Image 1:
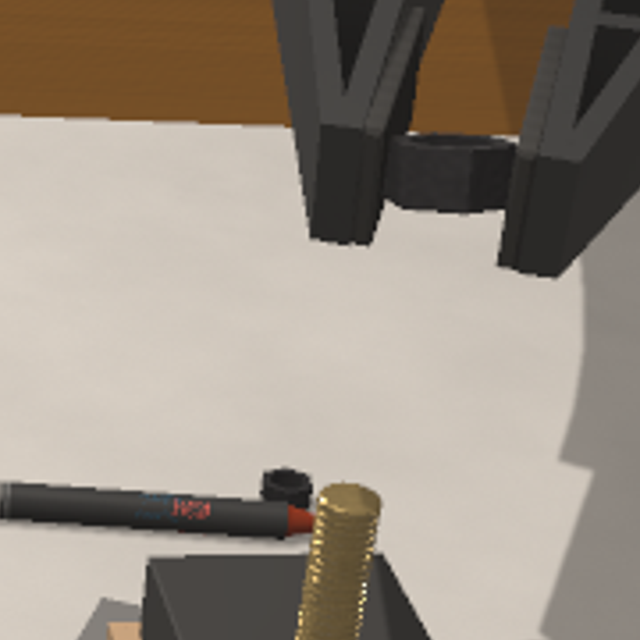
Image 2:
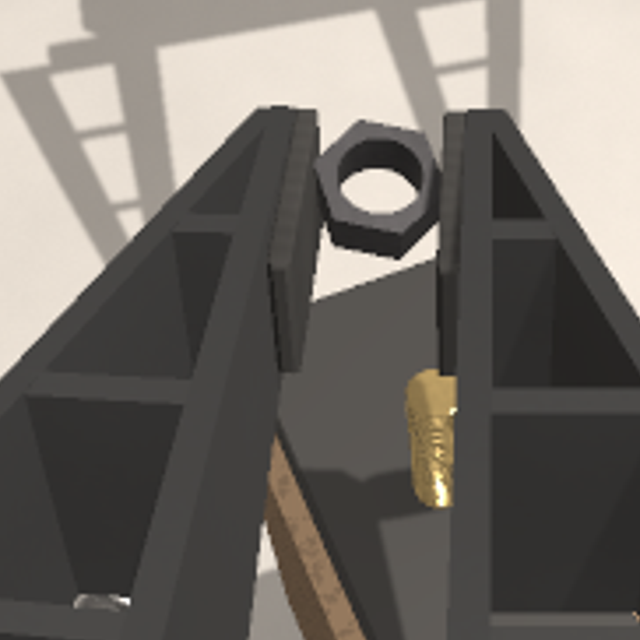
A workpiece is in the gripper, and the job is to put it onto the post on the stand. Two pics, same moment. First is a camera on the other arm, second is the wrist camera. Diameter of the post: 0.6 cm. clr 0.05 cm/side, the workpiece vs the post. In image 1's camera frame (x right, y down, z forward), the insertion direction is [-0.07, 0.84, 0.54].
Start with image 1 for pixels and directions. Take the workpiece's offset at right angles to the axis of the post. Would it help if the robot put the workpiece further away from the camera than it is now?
Yes
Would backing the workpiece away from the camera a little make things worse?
No
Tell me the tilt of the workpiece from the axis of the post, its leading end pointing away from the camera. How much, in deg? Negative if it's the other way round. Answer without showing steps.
-10
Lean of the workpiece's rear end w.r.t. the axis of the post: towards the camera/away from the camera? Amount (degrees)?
10° away
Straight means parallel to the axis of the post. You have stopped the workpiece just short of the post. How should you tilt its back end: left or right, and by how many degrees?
Right, 6°
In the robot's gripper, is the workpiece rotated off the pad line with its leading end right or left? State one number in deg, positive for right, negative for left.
6
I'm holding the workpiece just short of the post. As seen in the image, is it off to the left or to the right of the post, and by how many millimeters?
To the right, 4.0 mm
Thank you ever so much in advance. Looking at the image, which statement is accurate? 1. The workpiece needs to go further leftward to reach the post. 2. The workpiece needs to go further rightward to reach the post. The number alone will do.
1
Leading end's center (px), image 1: (447, 204)
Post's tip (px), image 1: (350, 496)
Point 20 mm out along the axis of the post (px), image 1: (384, 290)
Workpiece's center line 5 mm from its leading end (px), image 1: (452, 142)
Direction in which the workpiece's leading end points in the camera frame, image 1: [-0.01, 0.93, 0.37]
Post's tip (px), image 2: (435, 392)
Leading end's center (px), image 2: (377, 205)
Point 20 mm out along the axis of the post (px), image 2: (428, 274)
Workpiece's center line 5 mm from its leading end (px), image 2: (380, 175)
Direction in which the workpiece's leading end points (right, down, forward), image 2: [-0.10, 0.60, 0.79]
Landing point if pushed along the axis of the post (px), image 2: (394, 383)
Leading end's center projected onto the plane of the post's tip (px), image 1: (393, 509)
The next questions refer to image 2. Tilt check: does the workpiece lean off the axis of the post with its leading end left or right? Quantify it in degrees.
5° left
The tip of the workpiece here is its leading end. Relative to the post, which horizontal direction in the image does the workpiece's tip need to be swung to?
Right
